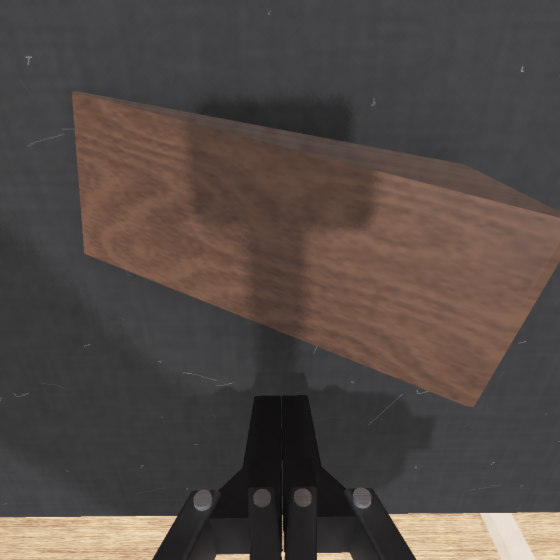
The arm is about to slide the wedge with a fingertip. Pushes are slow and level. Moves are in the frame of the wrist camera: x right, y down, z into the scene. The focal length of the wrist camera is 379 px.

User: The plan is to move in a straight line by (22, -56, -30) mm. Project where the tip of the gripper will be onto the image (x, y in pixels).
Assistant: (363, 248)

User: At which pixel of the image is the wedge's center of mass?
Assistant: (323, 238)

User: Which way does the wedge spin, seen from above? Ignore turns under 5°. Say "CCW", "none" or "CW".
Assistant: CCW

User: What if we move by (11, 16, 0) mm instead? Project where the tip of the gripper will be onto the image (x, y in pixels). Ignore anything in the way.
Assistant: (313, 457)
